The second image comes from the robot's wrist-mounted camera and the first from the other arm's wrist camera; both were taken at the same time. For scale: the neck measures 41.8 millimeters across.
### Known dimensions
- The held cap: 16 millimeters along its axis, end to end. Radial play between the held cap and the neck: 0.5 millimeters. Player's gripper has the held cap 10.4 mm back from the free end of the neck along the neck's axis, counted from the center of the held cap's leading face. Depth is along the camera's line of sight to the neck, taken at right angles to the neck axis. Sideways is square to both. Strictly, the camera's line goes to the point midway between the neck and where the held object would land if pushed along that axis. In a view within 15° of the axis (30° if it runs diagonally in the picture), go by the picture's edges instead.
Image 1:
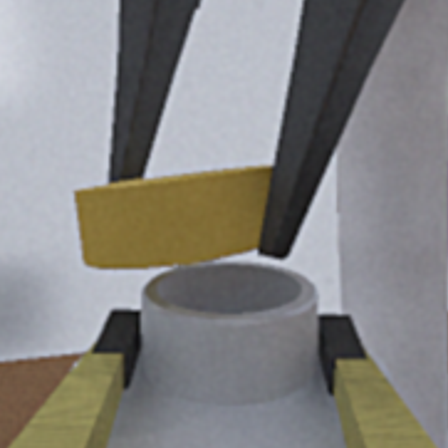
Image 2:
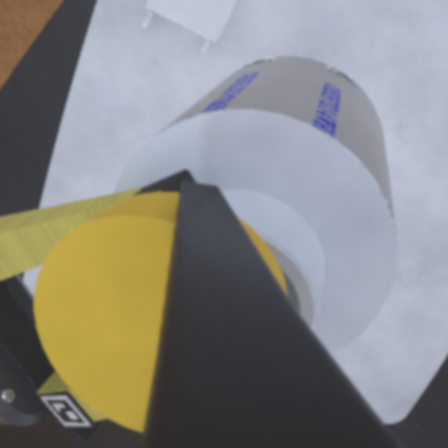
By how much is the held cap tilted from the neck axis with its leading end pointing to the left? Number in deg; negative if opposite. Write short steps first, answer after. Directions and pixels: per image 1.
Leading end at [185, 246]
10 mm back along its center line: [179, 203]
If it were straight, that would be at [184, 203]
The difference has a component of 5.3 px to the left
At about 4.37 px/mm, that's 5.3 / 4.37 = 1.2 mm
Its back end leans asin(1.2 / 10) = 7° that way, so its leading end points to the right
So: -7
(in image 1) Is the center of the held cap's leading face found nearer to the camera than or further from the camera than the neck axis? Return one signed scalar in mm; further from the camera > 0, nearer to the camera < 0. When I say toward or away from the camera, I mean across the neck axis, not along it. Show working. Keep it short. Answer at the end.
Image 1: leading end at [185, 246], neck at [229, 285]
Image 2: leading end at [174, 300], neck at [223, 305]
Let g be the gap along the axis, d the offset away from image 1's camera, and s the offset to the right in image 1
s ≈ -10.3 mm
In image 1 it looks 8.9 mm out along the axis: 0.94 g + 0.33 d + 0.01 s = 8.9
In image 2 it looks 3.0 mm out along the axis: 0.63 g - 0.61 d + 0.48 s = 3.0
Solving: g = 10.4 mm, d = -2.3 mm
So: -2.3
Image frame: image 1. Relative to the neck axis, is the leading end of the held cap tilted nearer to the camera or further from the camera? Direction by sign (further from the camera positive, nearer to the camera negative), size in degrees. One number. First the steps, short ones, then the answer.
If it were straight, the held cap would be seen about 74° from end-on
It's seen about 81° from end-on
Its back end leans 81 - 74 = 7° further from the camera, so its leading end points nearer to the camera
So: -7
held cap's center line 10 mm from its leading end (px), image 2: [158, 323]
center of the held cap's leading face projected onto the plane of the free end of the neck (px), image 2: [190, 273]
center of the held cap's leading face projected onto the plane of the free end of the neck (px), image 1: [185, 289]
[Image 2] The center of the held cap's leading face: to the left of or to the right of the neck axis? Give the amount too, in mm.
9.8 mm left
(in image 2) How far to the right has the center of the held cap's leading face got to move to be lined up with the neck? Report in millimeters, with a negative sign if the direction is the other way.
+9.8
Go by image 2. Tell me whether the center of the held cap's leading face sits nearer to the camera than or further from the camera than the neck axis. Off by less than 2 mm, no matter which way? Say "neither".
nearer
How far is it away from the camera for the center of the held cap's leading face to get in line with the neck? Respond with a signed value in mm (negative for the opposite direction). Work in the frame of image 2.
+3.9
